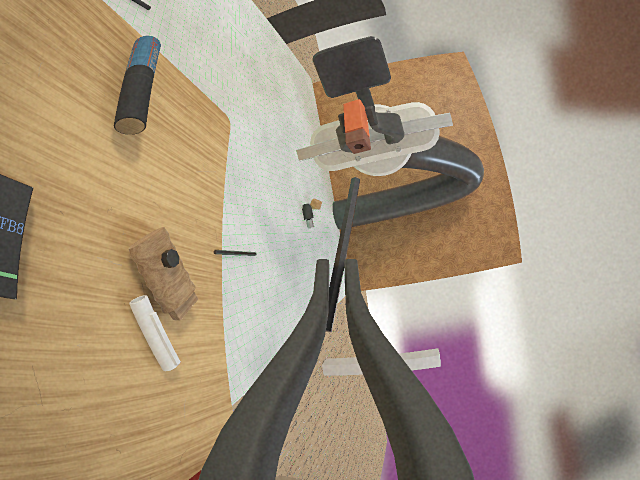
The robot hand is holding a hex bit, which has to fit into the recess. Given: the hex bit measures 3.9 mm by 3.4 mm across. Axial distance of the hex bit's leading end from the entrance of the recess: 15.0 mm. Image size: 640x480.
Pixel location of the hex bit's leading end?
(355, 179)
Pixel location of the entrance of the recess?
(358, 147)
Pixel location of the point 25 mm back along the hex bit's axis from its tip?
(345, 234)
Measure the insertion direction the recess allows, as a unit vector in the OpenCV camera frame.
[-0.02, -0.96, 0.26]
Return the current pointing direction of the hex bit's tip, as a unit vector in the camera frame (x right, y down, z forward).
[0.20, -0.88, 0.43]
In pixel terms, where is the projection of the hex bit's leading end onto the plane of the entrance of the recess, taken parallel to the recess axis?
(353, 148)
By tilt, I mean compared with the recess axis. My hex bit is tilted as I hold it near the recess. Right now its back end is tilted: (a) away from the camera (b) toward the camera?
b
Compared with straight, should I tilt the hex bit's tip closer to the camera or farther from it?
Closer to the camera.
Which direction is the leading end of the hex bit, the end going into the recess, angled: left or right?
right
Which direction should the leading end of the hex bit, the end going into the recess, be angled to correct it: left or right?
left
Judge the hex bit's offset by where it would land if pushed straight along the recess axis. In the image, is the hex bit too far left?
Yes
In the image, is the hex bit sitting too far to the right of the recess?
No
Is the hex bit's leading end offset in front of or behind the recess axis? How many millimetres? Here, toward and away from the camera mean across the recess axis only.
behind, 0.7 mm
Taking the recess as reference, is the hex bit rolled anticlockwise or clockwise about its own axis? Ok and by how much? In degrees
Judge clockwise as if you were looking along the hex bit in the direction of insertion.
Unclear from this view: somewhere between 54° clockwise and 9° clockwise. A closer look or another angle would help.
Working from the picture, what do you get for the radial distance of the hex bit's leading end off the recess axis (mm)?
2.4 mm
